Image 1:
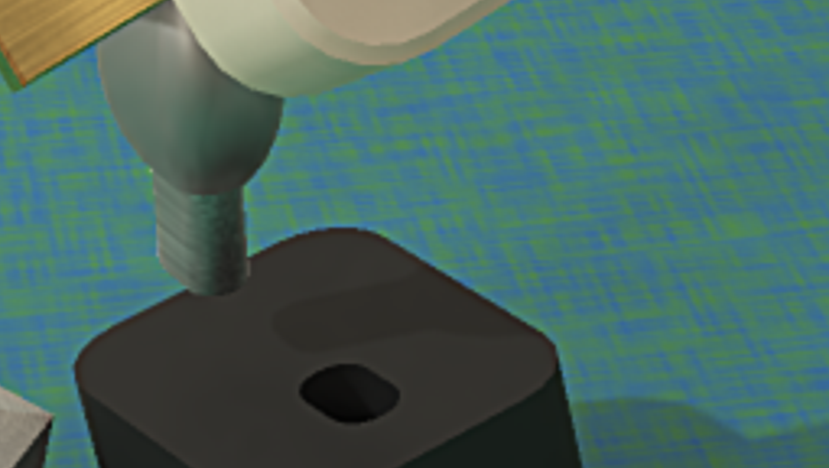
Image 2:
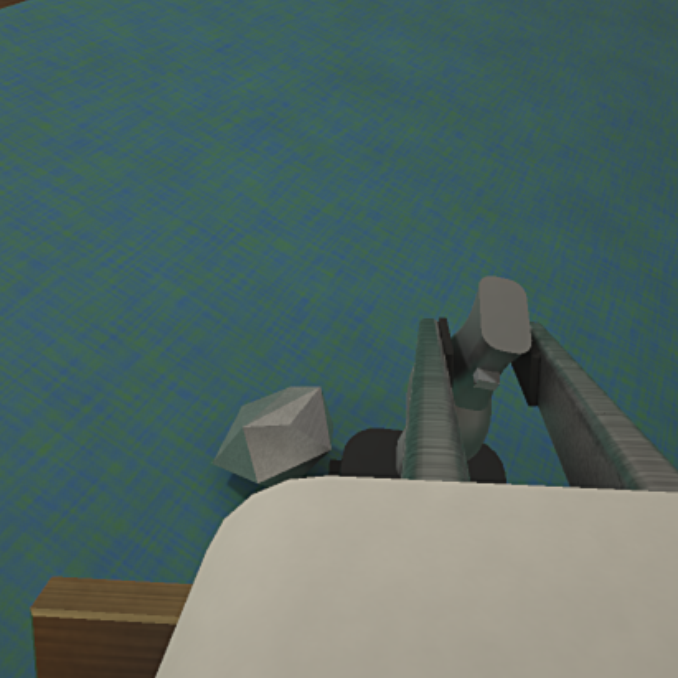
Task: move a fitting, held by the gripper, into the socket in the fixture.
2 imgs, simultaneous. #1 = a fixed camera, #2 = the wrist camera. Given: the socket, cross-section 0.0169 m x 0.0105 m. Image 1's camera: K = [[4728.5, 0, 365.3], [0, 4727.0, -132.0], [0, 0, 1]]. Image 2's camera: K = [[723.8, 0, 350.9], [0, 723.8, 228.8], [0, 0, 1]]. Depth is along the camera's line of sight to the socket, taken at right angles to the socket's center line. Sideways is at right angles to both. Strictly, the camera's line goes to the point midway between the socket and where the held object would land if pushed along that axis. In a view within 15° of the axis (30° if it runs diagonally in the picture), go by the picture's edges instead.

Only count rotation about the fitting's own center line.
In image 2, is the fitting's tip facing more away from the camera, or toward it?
away
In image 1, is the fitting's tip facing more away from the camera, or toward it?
away
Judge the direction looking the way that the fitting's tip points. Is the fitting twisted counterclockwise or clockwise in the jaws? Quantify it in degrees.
clockwise, 1°
